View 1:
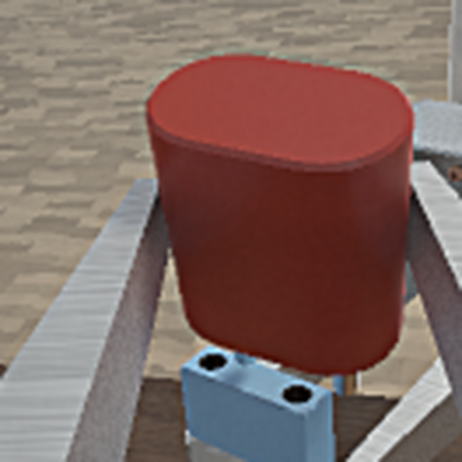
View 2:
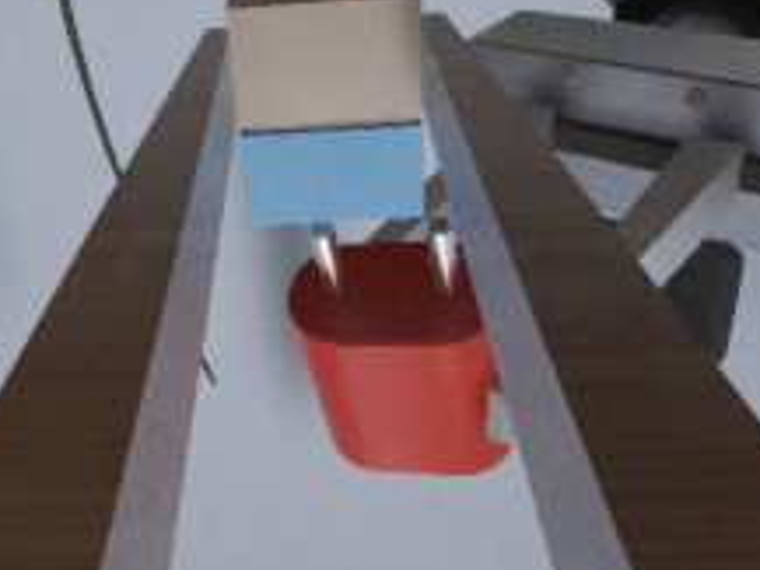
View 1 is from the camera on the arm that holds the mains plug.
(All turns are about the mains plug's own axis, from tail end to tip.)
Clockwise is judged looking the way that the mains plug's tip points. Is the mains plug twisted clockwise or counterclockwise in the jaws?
Clockwise
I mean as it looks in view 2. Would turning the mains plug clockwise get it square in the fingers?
Yes
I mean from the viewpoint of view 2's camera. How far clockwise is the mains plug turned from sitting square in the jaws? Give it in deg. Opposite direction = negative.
-25
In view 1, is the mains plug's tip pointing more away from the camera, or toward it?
Away
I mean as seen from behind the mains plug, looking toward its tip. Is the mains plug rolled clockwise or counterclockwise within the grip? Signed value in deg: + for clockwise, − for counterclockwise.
25
